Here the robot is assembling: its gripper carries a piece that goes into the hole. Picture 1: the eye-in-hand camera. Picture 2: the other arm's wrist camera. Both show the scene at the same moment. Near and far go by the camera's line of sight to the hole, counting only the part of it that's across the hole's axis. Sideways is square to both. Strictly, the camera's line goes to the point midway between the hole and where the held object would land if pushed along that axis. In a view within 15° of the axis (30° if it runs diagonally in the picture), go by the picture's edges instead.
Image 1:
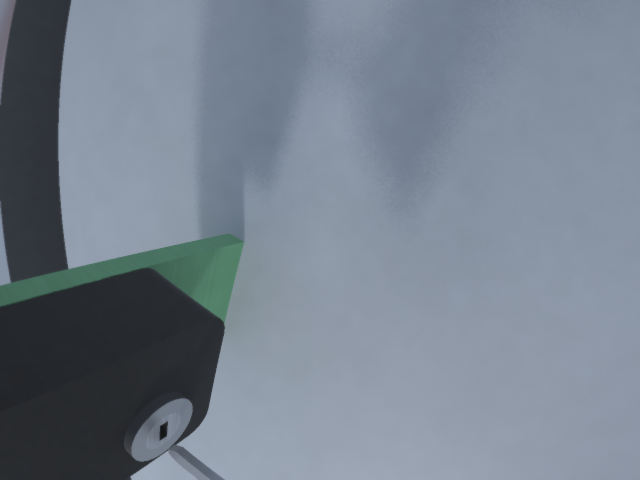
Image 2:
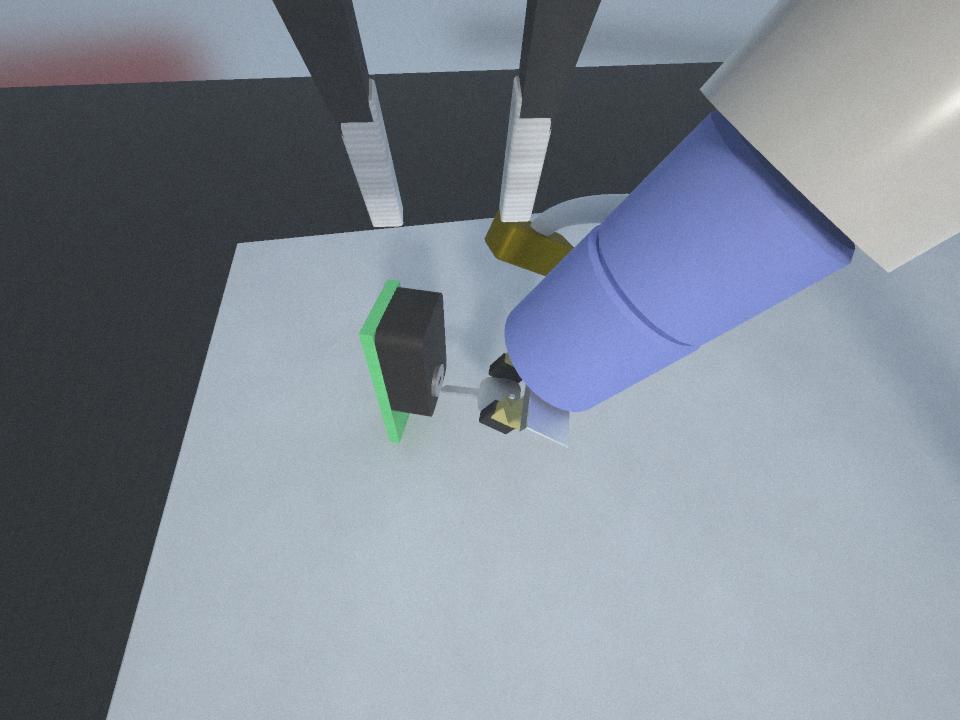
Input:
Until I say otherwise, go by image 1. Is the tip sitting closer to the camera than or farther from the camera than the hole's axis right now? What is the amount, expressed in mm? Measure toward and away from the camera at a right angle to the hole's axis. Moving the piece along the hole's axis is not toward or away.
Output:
Farther, 6 mm

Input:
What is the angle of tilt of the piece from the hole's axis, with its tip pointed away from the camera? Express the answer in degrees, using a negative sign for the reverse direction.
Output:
2

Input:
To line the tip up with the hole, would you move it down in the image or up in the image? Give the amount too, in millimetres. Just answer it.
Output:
Up, 2 mm

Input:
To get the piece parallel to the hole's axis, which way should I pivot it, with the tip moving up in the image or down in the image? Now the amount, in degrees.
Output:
Up, 1°

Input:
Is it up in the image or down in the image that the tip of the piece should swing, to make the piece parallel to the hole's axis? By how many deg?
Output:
Up, 1°
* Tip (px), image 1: (171, 448)
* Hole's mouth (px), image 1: (163, 431)
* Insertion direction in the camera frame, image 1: [-0.84, -0.41, 0.35]
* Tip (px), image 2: (441, 389)
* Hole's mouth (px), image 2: (439, 380)
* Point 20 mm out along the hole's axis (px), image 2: (470, 385)
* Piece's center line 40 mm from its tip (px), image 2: (504, 397)
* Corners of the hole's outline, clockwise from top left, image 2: (441, 374), (441, 377), (438, 385), (438, 383)
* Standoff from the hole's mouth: 2 mm
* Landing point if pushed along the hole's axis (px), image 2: (437, 389)
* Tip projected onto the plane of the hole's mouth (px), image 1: (165, 443)

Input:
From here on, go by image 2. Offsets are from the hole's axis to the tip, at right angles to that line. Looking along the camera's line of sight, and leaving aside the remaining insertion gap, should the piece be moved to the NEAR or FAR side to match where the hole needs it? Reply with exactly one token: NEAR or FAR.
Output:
FAR

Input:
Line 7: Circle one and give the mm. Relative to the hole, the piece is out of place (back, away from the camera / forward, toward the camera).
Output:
Forward, toward the camera, 3 mm
